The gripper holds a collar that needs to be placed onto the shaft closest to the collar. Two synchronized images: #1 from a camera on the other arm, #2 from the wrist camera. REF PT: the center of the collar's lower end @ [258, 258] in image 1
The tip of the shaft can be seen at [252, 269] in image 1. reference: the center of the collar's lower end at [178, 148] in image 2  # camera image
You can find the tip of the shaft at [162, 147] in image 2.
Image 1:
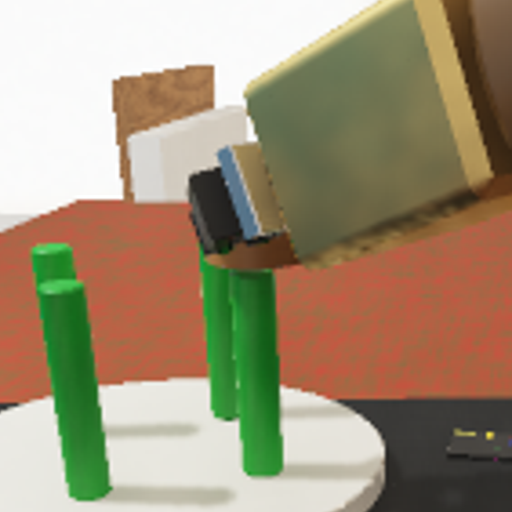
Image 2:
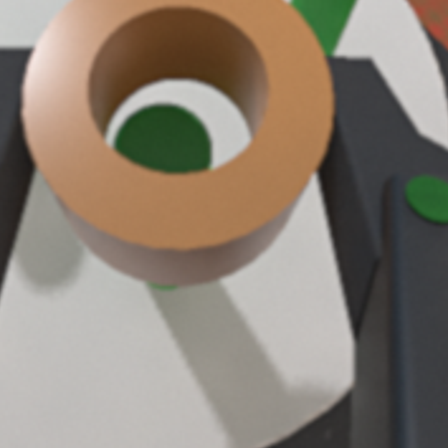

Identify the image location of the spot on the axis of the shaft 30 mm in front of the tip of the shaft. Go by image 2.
[158, 40]

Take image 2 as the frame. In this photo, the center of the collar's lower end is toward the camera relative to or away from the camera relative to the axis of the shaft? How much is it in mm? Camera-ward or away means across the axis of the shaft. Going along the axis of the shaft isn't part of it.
Toward, 1.2 mm

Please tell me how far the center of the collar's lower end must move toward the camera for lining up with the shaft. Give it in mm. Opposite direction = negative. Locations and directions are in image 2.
-1.2

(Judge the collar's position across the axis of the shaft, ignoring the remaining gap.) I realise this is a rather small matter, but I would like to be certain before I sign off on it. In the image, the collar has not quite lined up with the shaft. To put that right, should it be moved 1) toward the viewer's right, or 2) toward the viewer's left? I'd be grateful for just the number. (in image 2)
2

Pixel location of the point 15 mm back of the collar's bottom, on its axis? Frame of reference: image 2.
[178, 101]

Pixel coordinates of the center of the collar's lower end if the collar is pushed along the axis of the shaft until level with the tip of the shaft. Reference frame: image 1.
[259, 268]

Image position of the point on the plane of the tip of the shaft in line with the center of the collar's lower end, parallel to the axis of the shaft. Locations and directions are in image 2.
[178, 156]

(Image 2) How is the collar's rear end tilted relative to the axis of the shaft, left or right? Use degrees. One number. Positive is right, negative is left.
0

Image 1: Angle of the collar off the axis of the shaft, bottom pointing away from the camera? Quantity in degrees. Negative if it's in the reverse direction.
0
